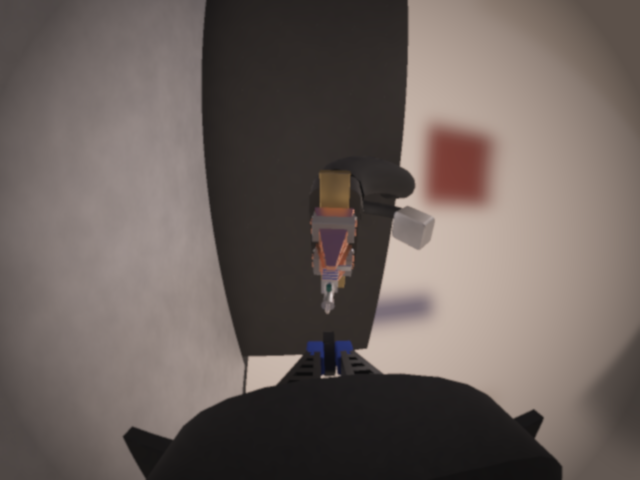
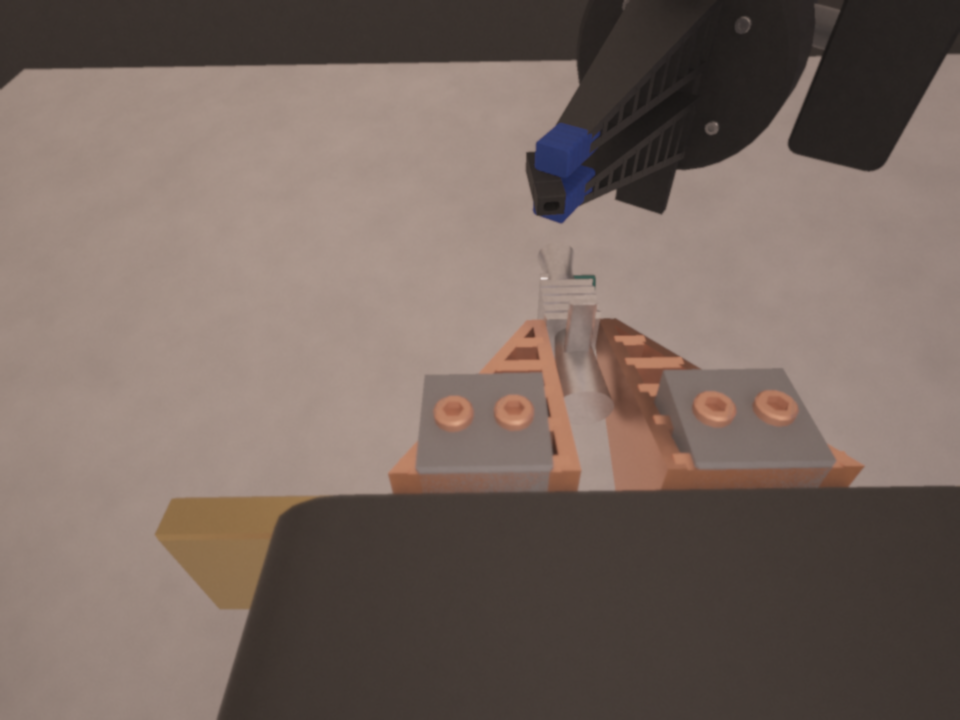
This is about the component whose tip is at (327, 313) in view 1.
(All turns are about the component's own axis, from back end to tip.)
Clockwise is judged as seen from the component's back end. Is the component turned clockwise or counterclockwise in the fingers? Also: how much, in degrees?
0°

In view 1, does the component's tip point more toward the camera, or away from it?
Toward

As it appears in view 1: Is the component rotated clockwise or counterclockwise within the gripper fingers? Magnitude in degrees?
0°
